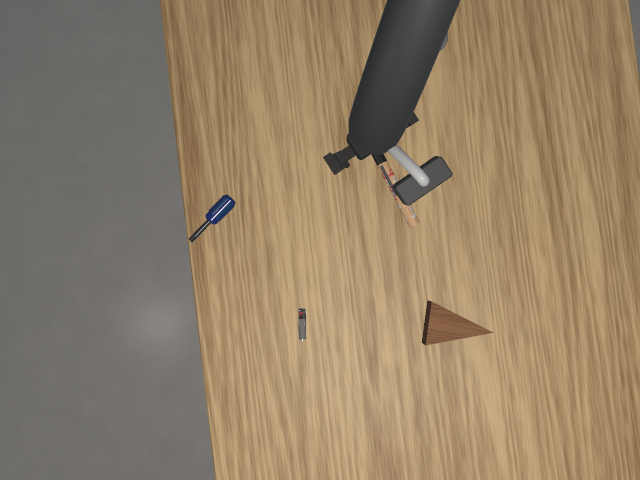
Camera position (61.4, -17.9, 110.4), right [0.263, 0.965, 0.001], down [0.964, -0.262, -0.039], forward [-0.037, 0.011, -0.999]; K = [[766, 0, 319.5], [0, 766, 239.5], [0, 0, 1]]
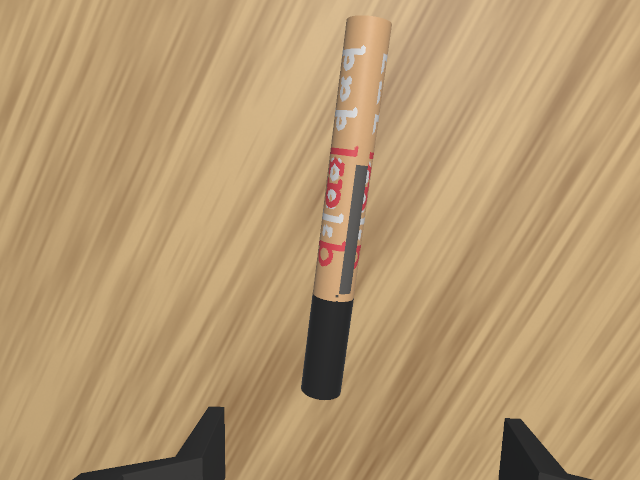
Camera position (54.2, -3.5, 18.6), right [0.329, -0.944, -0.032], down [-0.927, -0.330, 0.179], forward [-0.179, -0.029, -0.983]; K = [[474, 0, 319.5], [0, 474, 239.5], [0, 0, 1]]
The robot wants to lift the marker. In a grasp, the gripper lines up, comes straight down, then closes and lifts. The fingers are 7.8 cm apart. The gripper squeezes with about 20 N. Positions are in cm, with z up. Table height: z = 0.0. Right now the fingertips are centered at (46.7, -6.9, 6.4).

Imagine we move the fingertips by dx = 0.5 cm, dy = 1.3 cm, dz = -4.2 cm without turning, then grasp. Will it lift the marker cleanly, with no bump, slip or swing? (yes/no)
no

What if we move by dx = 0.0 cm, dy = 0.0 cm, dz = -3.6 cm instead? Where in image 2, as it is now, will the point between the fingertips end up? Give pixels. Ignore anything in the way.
(356, 387)

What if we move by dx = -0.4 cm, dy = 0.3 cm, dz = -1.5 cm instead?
(344, 427)

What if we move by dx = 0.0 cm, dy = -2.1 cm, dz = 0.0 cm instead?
(430, 471)

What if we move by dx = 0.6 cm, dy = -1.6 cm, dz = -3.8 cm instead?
(403, 384)
